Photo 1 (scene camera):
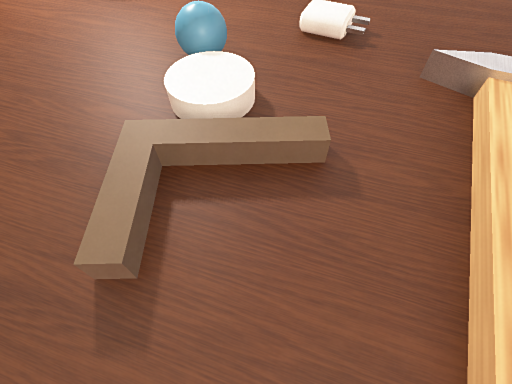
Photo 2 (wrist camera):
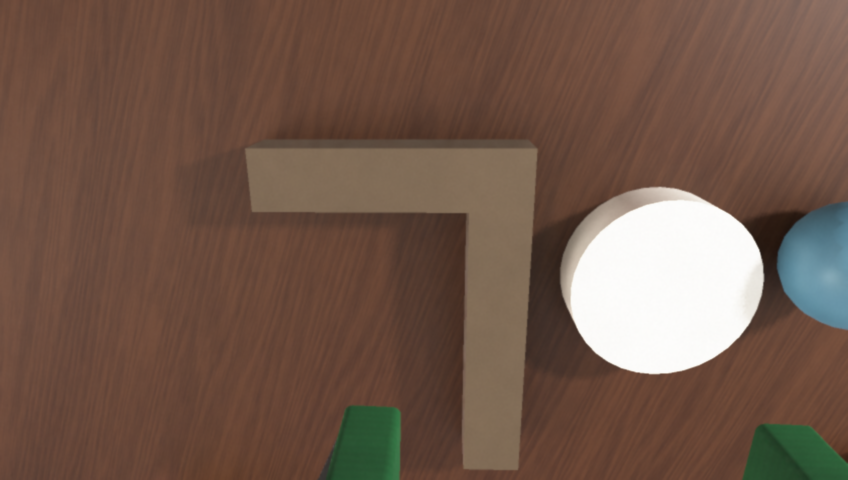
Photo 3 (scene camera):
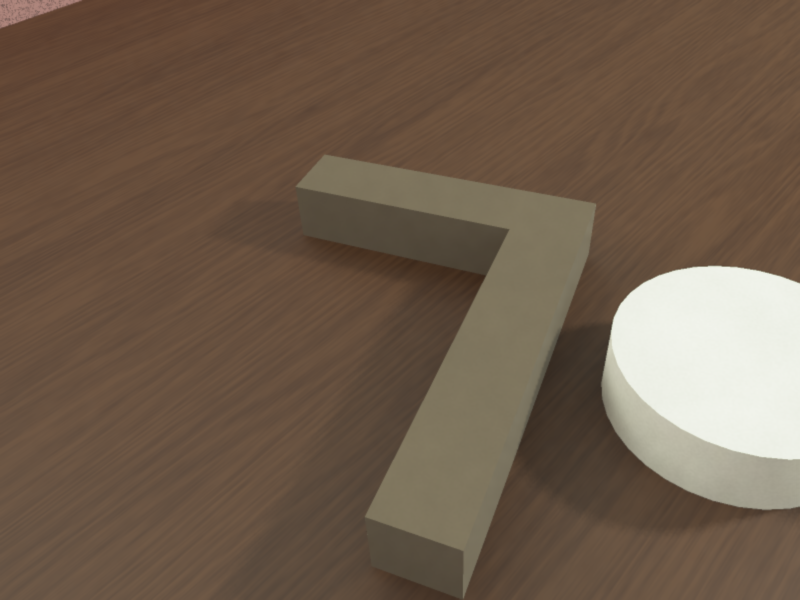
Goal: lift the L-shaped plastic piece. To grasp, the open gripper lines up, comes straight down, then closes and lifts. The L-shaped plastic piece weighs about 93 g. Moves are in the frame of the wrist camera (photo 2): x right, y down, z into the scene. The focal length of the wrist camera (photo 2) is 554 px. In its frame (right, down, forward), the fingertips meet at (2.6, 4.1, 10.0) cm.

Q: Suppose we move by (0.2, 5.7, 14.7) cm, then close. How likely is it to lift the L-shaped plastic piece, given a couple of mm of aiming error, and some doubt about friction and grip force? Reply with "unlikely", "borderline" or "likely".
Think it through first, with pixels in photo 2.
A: Open fingertips: (418, 455) and (555, 462)
Their height above the table: 0.8 cm
Way in: clear.
The fingers overlap it by 1.3 cm from their tips.
Width at the pads: 2.2 cm
Once gripped, the pads press on it head-on.
Weight: about 93 g
Center of mass: (448, 264), 8.9 cm horizontally from the middle of where it's gripped
The pads can hold that.
Answer: likely
